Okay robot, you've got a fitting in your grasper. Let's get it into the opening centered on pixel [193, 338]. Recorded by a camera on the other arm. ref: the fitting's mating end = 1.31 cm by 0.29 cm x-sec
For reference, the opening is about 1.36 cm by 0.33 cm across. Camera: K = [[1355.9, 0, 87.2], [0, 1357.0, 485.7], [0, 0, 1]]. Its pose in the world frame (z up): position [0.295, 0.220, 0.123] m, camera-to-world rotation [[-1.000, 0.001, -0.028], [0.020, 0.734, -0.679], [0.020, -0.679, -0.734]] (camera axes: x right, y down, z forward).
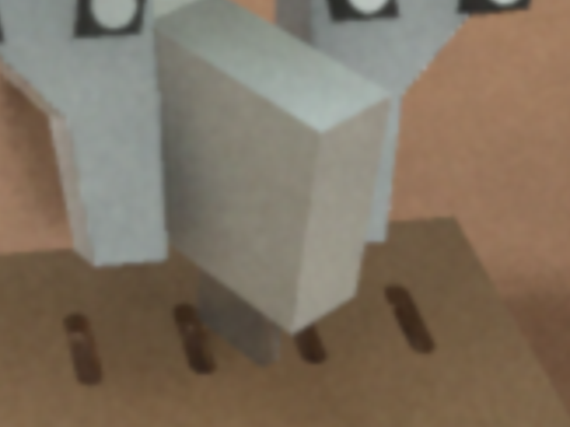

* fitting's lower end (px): (236, 337)
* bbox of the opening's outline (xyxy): [169, 302, 218, 375]
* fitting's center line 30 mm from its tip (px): (257, 131)
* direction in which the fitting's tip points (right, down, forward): [0.01, 0.65, 0.76]
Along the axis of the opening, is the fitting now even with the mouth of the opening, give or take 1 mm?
yes
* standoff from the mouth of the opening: 0.3 mm
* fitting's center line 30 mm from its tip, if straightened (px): (263, 125)
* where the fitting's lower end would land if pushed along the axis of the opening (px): (235, 339)
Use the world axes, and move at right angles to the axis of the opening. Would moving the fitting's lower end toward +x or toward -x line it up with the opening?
+x
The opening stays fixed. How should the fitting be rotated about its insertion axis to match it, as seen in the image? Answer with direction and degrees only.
clockwise 30 degrees
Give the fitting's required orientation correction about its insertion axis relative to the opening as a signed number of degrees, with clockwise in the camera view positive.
30°
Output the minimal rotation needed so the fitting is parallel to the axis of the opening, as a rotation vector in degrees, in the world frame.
[2, -2, 0]
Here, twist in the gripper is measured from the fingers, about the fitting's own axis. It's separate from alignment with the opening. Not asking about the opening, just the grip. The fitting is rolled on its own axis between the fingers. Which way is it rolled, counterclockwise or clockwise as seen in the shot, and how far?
Counterclockwise, 30°
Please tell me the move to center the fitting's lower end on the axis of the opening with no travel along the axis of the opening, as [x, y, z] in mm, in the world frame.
[5.2, -0.2, 0.0]
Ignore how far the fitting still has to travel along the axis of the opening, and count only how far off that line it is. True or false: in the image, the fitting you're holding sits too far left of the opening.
False
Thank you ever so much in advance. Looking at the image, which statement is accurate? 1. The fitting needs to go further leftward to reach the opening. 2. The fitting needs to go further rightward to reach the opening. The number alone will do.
1
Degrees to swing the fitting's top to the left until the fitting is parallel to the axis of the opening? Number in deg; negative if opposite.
-1
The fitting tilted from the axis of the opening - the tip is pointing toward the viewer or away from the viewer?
away
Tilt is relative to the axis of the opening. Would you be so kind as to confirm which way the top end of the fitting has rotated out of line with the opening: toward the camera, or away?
Toward
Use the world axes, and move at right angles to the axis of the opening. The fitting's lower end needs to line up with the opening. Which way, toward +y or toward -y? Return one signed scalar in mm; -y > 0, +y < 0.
0.2
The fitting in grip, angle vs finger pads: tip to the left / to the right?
right
